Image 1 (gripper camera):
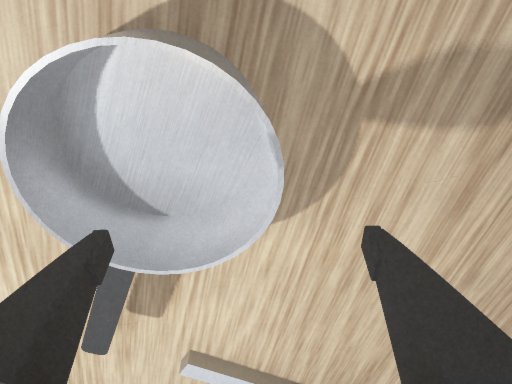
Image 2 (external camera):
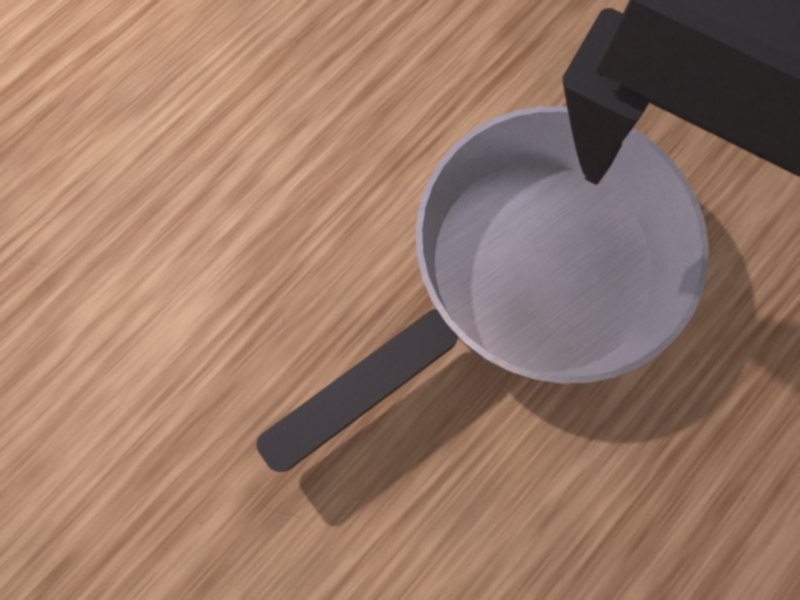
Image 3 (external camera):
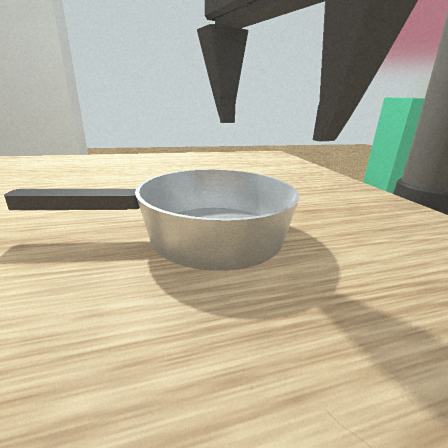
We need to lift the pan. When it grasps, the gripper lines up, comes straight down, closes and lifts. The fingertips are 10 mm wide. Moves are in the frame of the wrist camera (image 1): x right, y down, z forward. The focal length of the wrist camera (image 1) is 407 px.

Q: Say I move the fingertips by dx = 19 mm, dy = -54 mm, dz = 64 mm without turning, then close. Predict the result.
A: It swings in the fingers, since they grip too far from its center of mass.

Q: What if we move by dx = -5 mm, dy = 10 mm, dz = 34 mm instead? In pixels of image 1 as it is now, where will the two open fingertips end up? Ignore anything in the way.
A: [125, 251] and [335, 248]

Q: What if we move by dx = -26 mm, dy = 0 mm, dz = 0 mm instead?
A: [51, 240] and [301, 236]

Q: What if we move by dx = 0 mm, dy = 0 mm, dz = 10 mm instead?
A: [119, 237] and [356, 233]
